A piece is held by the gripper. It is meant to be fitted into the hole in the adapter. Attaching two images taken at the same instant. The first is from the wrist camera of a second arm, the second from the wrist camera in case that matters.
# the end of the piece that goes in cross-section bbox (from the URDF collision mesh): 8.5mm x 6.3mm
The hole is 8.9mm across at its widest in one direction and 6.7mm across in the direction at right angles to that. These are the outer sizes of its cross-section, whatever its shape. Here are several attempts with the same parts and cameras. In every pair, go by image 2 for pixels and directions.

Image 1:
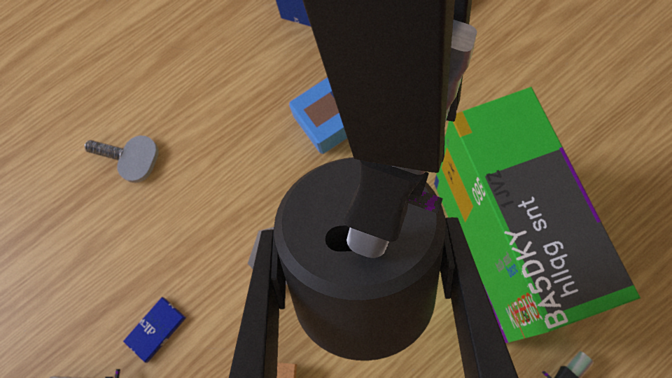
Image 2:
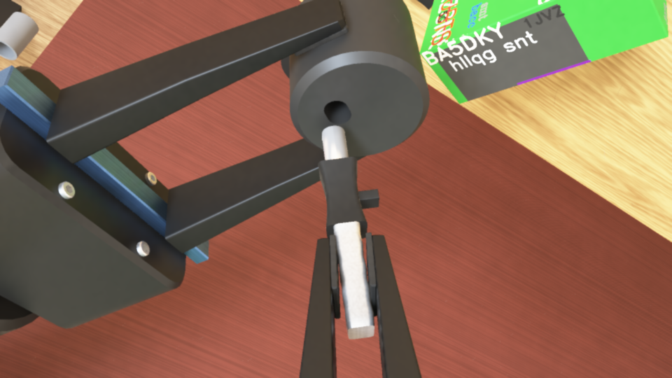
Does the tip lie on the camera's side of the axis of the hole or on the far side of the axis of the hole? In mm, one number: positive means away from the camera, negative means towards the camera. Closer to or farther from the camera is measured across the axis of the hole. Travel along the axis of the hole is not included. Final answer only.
5.4
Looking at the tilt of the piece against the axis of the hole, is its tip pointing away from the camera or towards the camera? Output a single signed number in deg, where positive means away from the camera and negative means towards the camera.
-11
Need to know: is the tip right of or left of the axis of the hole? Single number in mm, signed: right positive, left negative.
-1.7

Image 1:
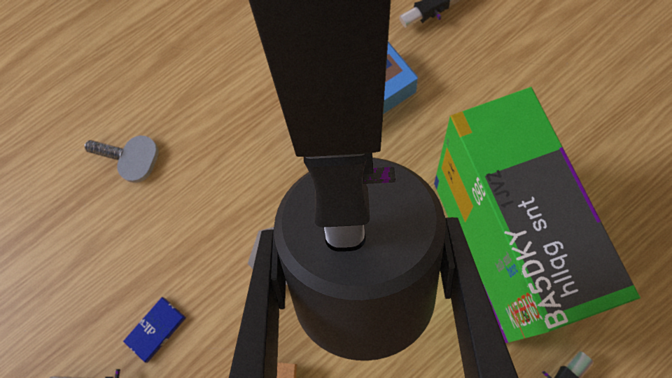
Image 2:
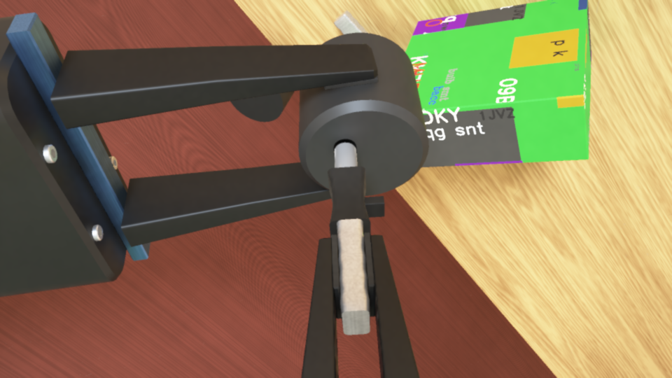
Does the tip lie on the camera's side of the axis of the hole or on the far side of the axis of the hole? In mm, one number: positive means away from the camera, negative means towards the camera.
0.0
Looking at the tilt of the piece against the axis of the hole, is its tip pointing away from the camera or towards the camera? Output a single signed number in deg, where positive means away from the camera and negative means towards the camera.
0
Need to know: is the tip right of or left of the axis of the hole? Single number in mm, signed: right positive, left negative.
0.0

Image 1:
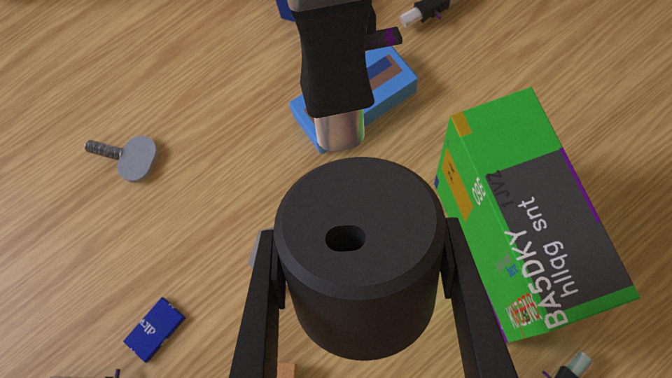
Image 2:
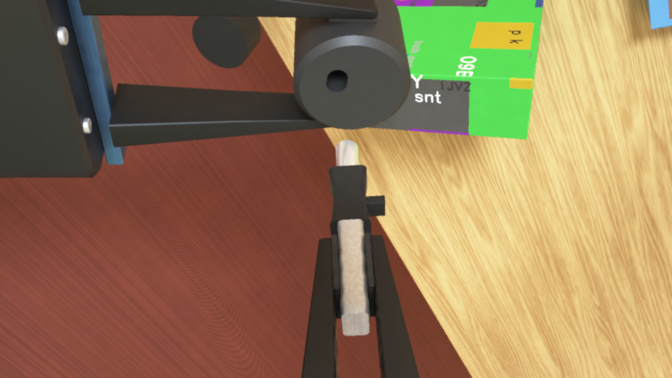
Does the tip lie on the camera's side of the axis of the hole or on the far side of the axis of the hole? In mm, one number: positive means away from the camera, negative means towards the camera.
1.4
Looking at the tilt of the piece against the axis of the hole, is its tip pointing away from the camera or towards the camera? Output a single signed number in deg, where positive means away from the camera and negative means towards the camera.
0
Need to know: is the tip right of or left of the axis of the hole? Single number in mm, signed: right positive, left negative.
1.9

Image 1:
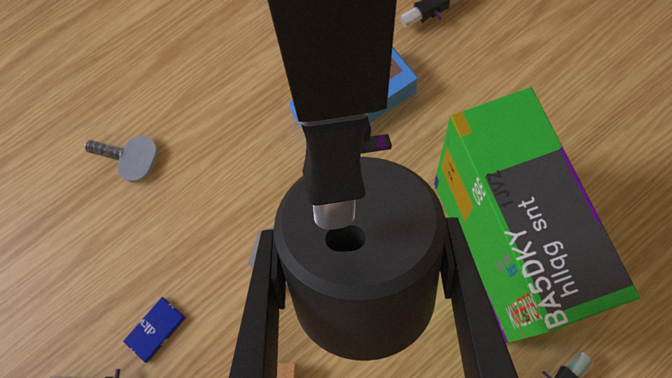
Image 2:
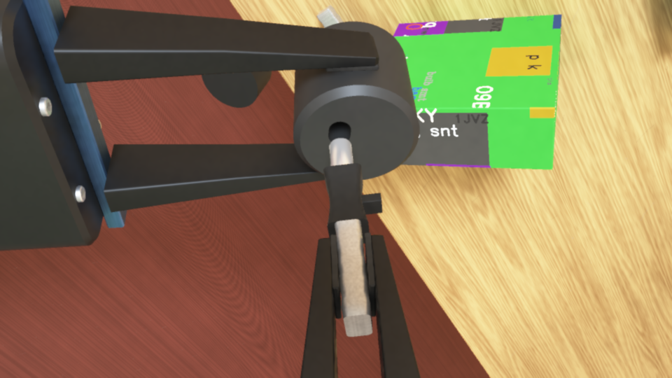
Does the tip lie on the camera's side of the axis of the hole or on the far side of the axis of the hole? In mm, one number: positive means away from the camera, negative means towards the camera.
-1.8
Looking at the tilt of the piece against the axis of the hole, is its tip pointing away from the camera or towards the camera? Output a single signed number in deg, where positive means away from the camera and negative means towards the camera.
-4

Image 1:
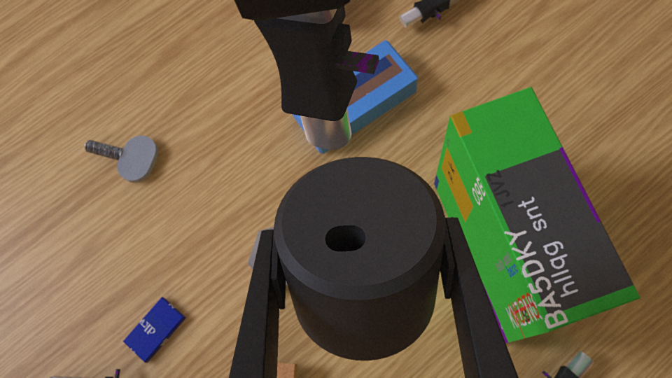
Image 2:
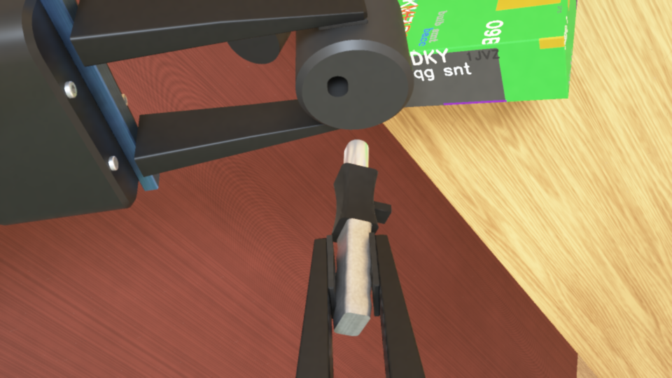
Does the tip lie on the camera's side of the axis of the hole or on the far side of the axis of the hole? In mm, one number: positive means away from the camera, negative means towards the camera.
-1.2
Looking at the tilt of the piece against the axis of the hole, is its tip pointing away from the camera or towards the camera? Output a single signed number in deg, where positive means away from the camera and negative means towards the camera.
3
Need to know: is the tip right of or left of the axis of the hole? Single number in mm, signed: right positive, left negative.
4.3

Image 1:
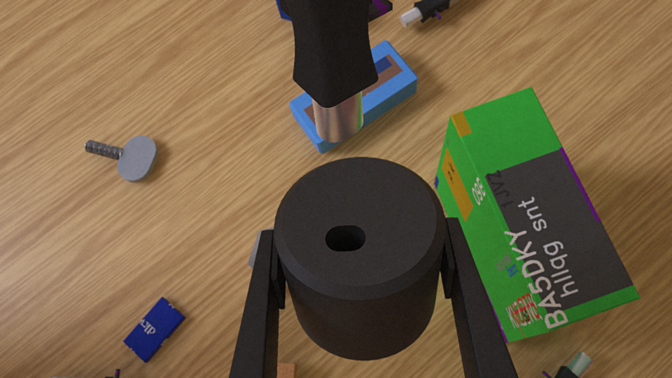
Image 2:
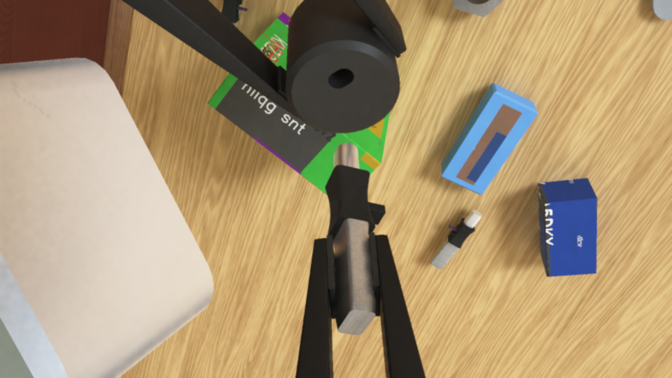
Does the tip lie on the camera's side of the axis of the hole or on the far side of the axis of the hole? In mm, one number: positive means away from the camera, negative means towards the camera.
1.9
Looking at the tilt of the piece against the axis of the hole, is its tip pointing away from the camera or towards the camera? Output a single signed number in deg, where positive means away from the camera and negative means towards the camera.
0
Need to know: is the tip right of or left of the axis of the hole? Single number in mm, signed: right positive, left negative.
-0.1
